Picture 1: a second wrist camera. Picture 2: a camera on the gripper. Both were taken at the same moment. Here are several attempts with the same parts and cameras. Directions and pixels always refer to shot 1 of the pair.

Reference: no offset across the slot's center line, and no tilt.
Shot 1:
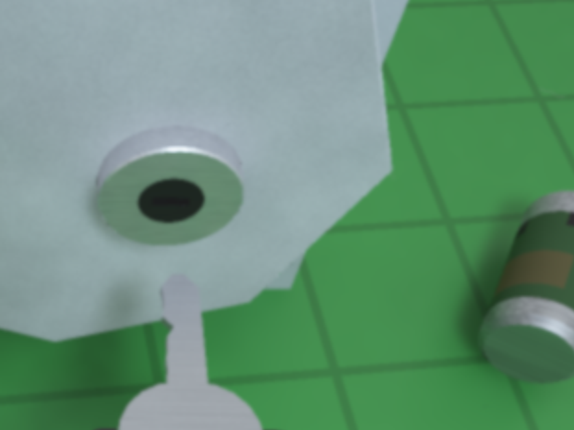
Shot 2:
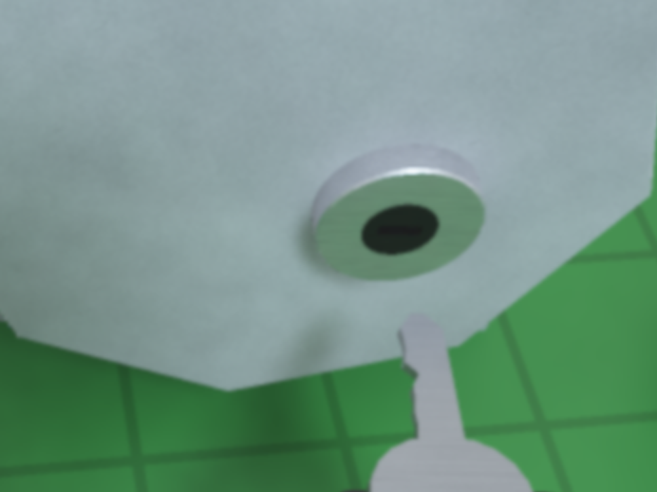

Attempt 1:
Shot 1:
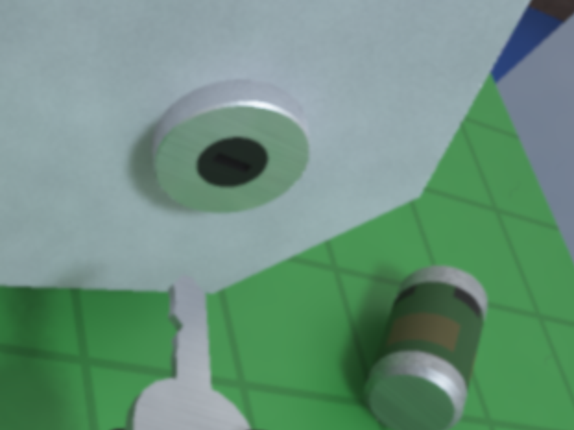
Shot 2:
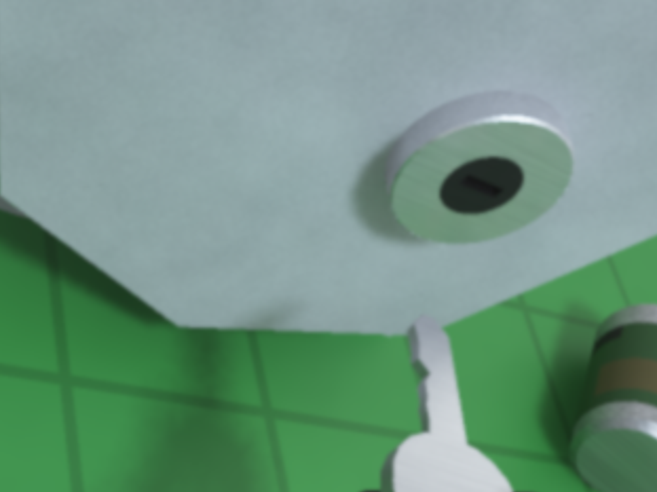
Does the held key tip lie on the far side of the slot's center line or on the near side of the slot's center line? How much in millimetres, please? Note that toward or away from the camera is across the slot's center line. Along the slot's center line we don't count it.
Far side, 12.3 mm

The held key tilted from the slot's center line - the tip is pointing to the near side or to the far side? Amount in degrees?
Far side, 1 degree
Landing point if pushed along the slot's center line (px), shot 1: (179, 212)

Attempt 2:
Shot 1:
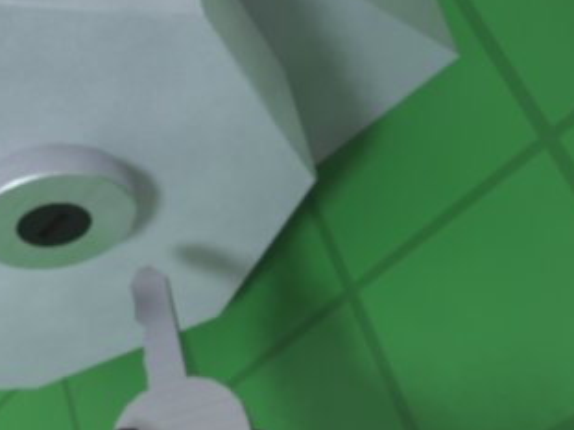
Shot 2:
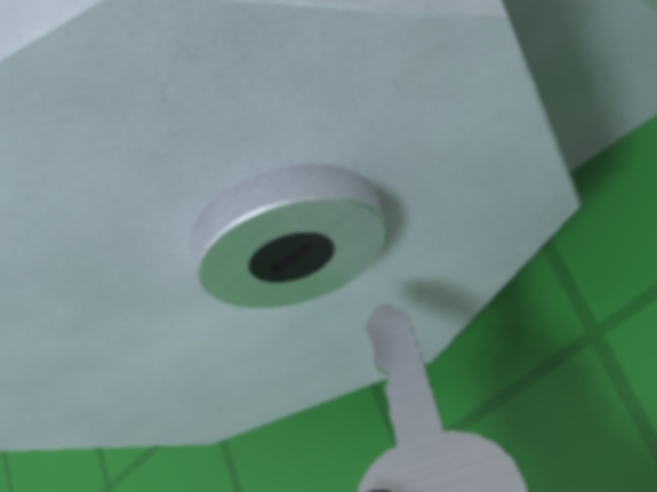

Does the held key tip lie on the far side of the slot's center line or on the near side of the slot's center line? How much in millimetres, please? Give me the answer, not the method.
Far side, 15.8 mm

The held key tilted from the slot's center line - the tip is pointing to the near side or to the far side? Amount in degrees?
0 degrees
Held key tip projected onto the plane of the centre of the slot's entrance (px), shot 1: (142, 256)

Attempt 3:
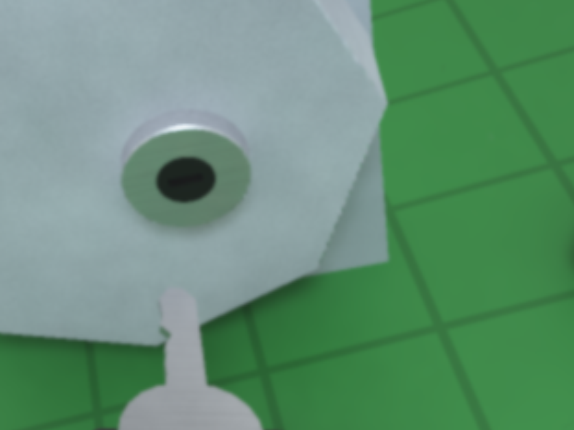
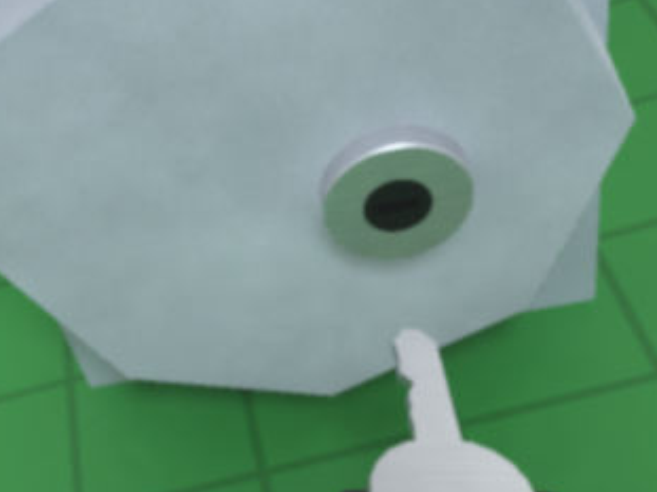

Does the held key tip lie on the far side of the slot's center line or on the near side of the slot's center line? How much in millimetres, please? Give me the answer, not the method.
Near side, 6.8 mm

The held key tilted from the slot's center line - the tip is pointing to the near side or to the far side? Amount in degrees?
0 degrees
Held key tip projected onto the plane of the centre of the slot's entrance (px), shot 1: (168, 157)

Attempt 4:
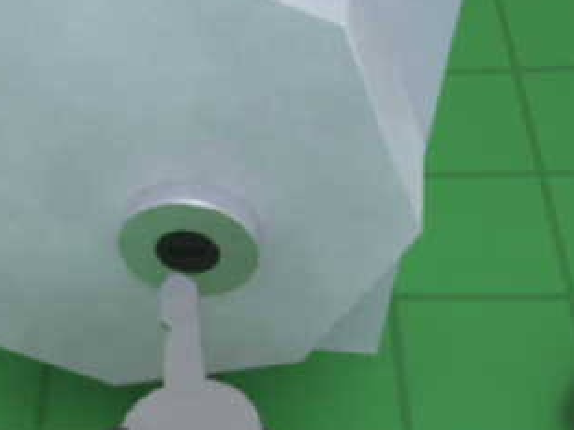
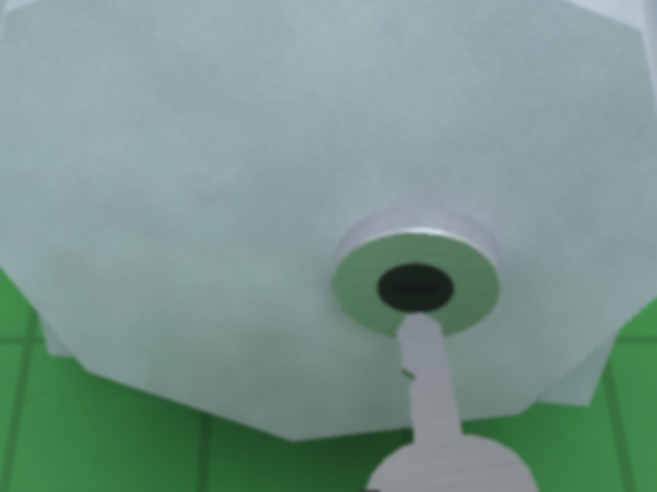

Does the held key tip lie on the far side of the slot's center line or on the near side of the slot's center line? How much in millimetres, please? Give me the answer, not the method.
Near side, 7.7 mm

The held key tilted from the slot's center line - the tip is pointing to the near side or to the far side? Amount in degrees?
Near side, 2 degrees
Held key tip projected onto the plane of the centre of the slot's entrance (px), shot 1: (185, 226)

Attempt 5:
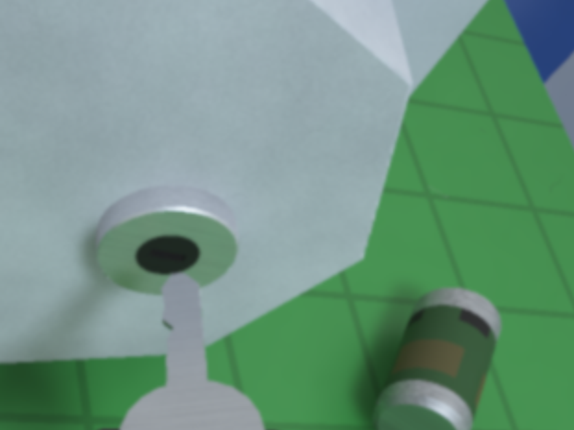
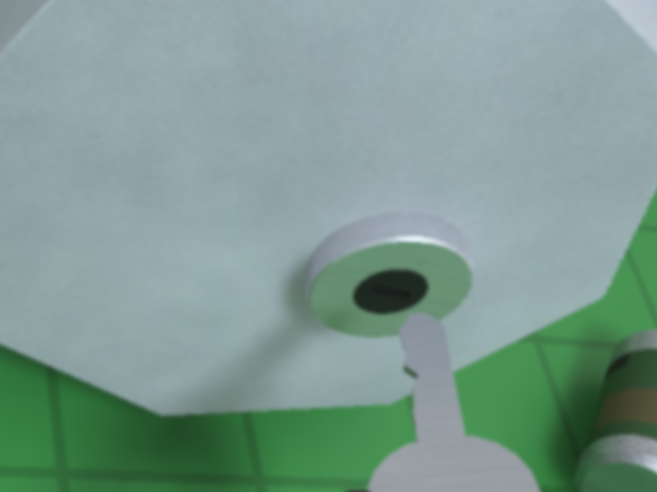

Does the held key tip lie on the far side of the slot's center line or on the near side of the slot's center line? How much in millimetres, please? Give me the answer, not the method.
Near side, 10.7 mm

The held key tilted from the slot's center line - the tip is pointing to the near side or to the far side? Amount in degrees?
0 degrees
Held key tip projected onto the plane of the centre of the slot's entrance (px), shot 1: (174, 221)
